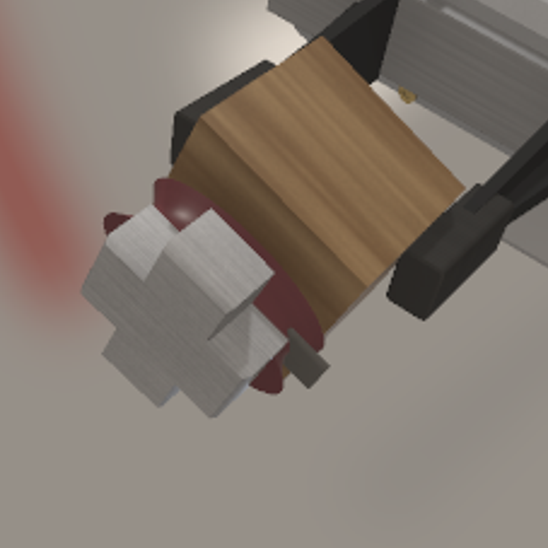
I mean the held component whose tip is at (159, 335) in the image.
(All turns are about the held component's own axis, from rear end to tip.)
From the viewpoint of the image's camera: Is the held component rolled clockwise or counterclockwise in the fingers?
Clockwise
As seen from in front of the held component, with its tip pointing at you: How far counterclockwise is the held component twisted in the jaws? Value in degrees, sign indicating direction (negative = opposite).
-19.6
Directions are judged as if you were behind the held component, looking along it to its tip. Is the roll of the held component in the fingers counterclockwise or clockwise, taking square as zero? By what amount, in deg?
19.6° counterclockwise
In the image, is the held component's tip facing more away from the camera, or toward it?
Toward
